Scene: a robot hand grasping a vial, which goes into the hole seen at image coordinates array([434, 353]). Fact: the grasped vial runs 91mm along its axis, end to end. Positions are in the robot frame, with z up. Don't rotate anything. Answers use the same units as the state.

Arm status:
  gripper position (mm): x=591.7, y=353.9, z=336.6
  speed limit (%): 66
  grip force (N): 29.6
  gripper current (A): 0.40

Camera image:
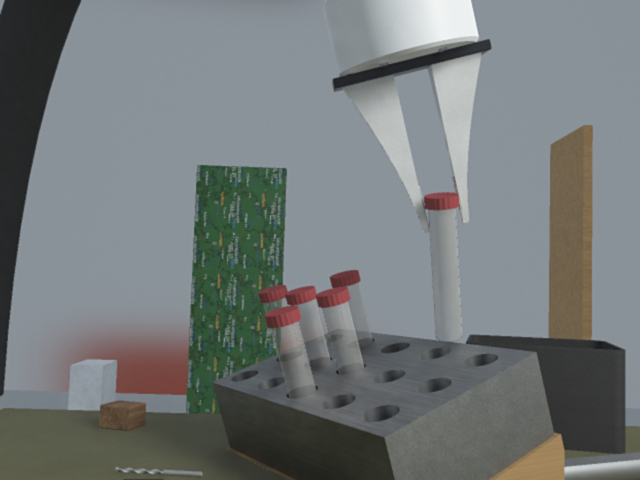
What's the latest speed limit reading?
66%
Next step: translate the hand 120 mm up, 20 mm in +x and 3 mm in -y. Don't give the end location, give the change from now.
x=20.0, y=-3.0, z=120.0
